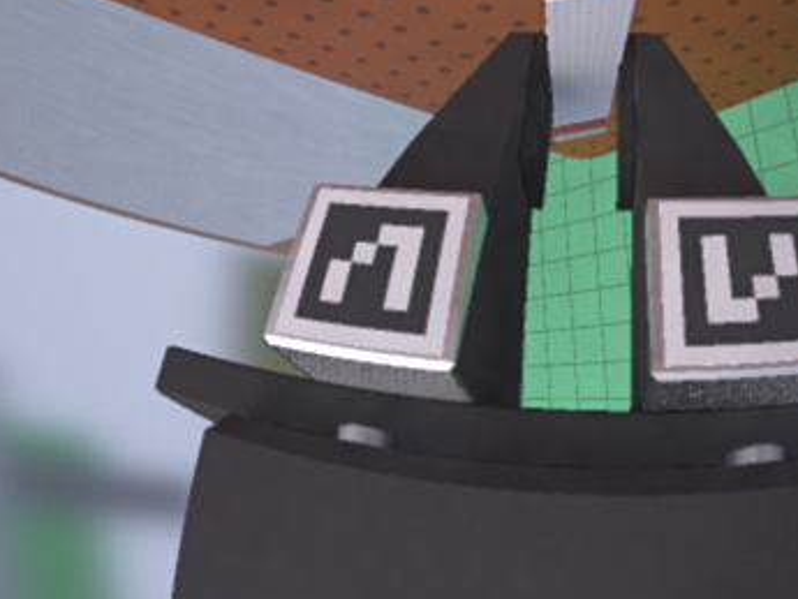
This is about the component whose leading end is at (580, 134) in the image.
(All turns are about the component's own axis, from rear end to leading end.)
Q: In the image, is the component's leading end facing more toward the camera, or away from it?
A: Away
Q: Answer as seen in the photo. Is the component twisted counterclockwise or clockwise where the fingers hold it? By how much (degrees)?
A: 14° counterclockwise
